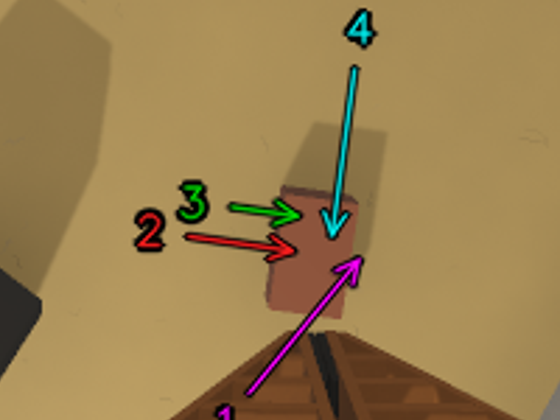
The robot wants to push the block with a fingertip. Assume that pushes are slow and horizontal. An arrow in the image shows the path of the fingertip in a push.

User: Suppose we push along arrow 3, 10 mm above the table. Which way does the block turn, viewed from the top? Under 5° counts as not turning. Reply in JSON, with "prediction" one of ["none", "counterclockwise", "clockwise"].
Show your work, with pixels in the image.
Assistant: The push goes from (231, 207) to (297, 216).
In the image, it goes mostly right.
The center of mass is at (310, 251).
The push's line passes above the center of mass.
Pushing right, above the center of mass, turns it clockwise.
Answer: {"prediction": "clockwise"}
